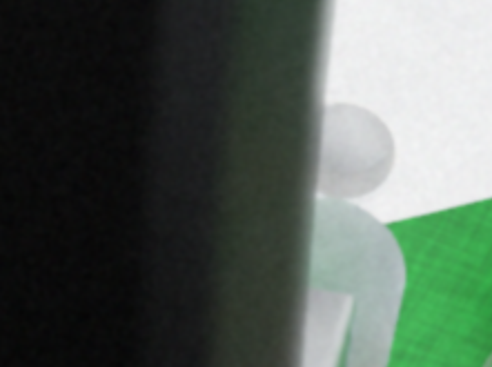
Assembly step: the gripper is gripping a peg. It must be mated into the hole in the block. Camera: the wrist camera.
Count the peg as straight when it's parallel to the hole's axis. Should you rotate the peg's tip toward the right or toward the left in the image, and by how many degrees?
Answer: Toward the left, 8°

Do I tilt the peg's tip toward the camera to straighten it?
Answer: Yes.

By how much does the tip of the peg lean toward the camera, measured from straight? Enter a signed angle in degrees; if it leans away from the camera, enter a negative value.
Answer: -10°

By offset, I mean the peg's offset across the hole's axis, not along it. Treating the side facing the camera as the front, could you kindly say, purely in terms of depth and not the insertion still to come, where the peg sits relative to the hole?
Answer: In front of it

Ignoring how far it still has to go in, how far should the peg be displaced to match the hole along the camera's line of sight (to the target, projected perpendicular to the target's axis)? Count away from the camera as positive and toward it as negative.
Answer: +6.6 mm

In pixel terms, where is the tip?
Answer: [326, 270]

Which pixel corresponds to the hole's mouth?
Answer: [342, 154]

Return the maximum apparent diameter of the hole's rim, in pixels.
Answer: 107 px

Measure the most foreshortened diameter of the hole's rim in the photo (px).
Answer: 96 px

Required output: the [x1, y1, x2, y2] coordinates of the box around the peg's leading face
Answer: [251, 196, 404, 339]
